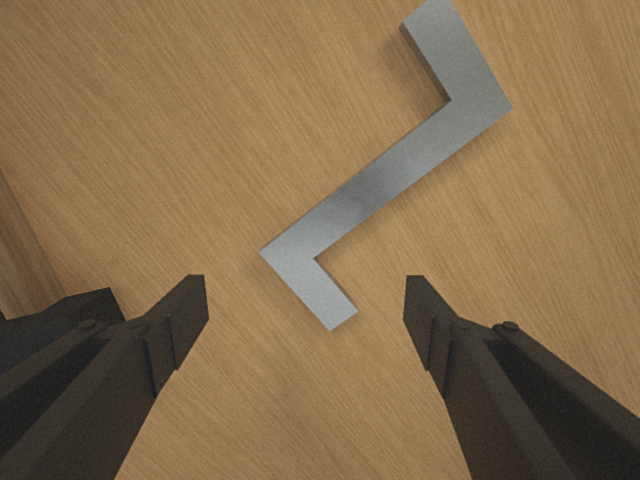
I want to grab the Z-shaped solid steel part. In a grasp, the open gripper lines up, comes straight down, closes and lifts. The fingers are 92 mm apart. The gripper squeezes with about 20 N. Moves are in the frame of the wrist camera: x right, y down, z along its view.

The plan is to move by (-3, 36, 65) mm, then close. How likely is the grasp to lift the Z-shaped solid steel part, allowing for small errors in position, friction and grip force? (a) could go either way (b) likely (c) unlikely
c

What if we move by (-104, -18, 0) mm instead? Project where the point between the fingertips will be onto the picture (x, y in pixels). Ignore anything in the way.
(82, 259)

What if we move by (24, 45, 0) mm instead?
(356, 395)
